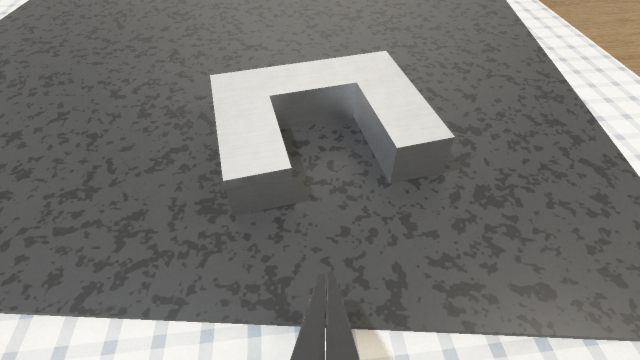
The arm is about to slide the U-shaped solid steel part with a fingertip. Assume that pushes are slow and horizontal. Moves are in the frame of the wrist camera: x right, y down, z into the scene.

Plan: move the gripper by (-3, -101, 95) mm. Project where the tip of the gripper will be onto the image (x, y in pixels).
(319, 71)

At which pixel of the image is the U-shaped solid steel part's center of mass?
(317, 114)

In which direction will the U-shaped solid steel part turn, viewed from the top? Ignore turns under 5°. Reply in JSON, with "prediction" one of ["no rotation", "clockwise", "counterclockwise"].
{"prediction": "no rotation"}

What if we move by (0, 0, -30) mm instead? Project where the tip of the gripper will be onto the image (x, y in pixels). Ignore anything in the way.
(328, 332)
